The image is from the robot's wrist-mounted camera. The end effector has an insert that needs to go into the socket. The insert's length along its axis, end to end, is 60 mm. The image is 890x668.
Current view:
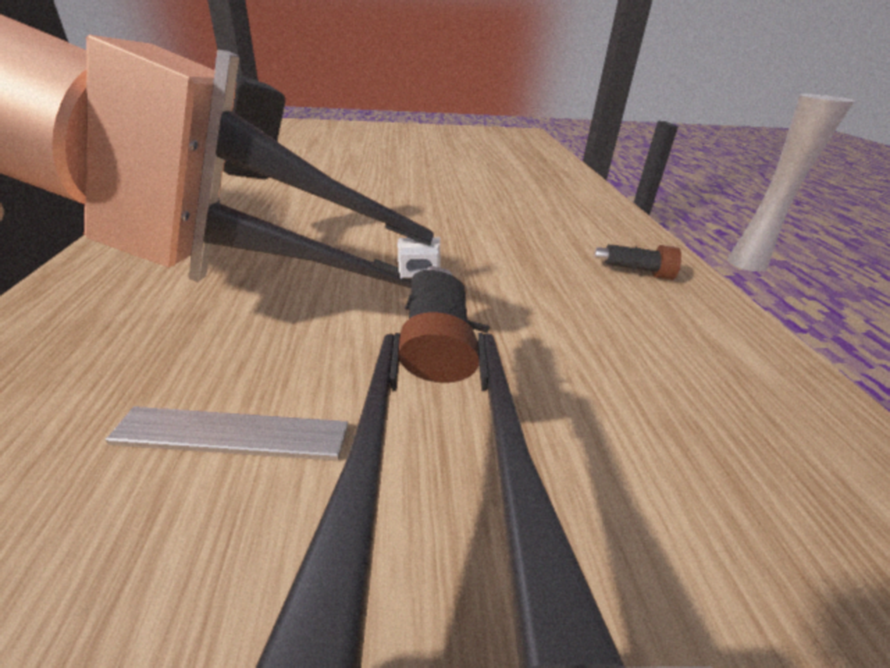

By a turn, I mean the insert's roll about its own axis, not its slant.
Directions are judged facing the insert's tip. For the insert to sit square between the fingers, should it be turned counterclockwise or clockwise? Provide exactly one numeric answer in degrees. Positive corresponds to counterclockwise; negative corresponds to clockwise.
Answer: -19
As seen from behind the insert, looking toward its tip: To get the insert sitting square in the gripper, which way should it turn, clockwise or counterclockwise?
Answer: counterclockwise
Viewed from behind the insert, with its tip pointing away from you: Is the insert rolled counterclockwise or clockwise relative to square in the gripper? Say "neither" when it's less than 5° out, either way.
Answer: clockwise
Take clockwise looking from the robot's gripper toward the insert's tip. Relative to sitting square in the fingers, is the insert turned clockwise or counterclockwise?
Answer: clockwise
